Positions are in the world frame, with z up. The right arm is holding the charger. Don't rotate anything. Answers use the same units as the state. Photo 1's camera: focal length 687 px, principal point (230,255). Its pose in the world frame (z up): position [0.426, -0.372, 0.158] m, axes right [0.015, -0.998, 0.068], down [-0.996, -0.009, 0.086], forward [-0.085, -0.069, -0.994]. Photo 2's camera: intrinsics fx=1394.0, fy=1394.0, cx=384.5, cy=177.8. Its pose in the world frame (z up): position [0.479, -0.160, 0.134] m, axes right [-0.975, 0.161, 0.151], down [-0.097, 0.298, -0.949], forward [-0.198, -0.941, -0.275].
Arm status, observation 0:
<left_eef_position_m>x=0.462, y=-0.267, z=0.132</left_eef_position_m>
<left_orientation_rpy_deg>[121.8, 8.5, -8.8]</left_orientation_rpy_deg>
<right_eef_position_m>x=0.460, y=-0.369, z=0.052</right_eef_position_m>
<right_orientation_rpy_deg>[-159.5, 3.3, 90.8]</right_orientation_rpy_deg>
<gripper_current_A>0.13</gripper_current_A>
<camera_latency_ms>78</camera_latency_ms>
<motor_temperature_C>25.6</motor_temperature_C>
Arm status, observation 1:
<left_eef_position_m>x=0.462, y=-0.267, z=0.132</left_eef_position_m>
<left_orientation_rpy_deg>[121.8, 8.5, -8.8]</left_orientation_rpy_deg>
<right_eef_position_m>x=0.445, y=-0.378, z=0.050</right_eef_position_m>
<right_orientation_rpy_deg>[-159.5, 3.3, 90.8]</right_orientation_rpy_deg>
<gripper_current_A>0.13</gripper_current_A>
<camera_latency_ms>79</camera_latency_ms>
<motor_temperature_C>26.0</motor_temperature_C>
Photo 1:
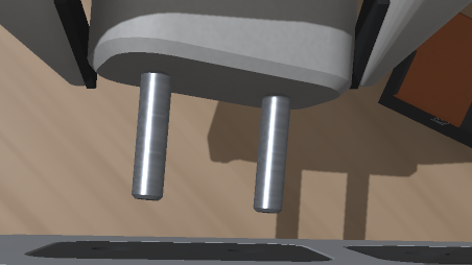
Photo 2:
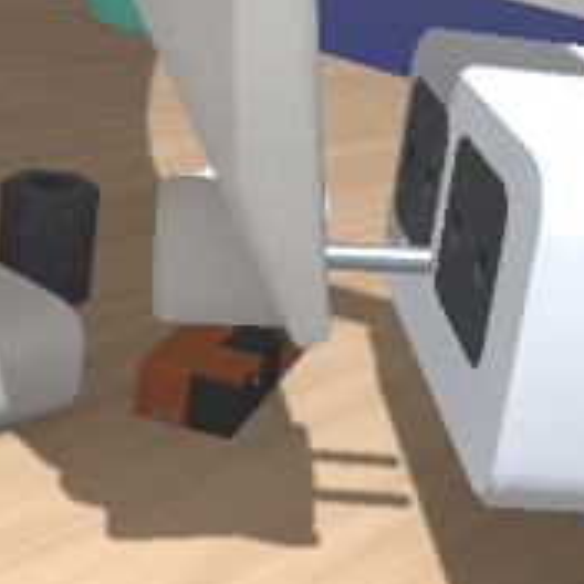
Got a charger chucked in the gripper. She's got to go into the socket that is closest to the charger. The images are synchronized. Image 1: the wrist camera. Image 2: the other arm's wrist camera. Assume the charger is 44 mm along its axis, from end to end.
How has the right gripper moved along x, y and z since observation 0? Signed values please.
x=-0.015, y=-0.009, z=-0.002

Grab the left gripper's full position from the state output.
x=0.462, y=-0.267, z=0.132
